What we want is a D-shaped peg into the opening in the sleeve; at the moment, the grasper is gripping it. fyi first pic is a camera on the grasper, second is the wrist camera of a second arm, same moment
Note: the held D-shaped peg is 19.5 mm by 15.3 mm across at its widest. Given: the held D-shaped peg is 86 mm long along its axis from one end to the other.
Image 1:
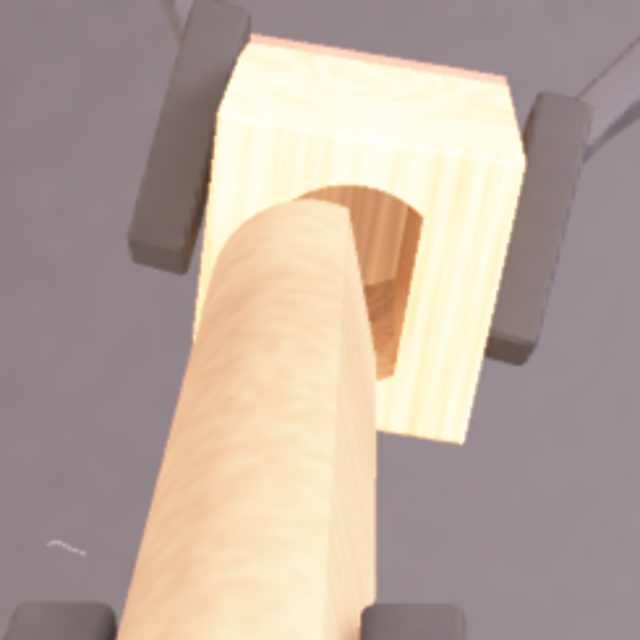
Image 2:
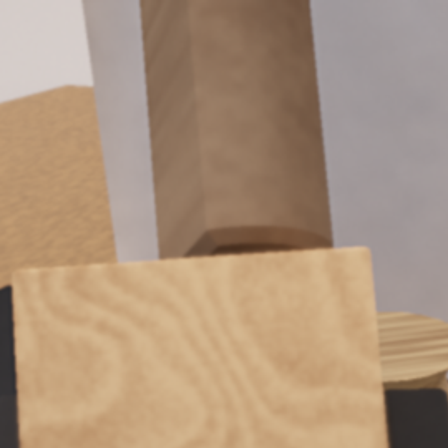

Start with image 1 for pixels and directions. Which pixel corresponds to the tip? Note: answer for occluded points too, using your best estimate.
(308, 294)

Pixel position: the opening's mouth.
(347, 288)

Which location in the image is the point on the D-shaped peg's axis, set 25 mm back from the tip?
(296, 398)

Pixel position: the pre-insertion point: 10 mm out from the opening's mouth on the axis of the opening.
(344, 324)

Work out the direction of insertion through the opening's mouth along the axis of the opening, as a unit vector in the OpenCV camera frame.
[0.05, -0.56, 0.82]

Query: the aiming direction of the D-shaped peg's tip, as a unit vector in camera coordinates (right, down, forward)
[0.04, -0.57, 0.82]

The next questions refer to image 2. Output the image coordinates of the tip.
(236, 271)

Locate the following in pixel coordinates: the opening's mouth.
(199, 302)

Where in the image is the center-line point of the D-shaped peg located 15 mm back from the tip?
(224, 126)

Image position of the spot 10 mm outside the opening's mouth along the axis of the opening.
(192, 203)

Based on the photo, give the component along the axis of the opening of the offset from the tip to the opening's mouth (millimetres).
2.9

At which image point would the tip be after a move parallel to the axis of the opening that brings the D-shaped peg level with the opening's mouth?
(238, 299)

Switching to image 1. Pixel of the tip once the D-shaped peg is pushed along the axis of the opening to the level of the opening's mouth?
(309, 284)

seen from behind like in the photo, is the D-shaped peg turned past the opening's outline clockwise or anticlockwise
anticlockwise

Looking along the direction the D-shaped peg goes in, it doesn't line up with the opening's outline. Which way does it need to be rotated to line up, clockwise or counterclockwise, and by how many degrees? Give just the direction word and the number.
clockwise 20

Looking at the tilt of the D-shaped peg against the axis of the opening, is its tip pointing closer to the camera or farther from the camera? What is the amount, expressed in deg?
1° closer

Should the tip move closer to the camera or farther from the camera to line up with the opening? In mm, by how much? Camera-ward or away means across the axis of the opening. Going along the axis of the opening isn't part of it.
0.0 mm
